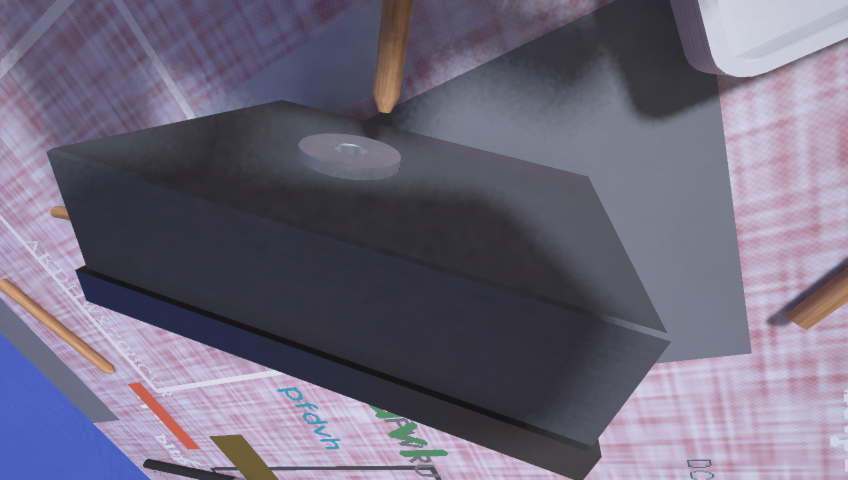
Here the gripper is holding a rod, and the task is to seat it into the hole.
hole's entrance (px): (351, 149)
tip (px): (384, 111)
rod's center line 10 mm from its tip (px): (391, 53)
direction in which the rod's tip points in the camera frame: [-0.17, 0.86, 0.49]
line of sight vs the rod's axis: 79.5 deg
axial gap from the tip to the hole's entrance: 6.2 mm
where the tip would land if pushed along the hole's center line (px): (380, 143)
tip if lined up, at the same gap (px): (354, 114)
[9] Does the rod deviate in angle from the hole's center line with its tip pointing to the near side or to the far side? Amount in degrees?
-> 1.1 deg to the near side
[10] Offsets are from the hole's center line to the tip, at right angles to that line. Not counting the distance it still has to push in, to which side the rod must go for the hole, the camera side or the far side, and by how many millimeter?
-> To the camera side, 6.3 mm.
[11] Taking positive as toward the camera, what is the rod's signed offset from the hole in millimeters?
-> -6.3 mm
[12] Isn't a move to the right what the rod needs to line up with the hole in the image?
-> No
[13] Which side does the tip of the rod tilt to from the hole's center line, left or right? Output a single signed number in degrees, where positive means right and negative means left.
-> 0.3
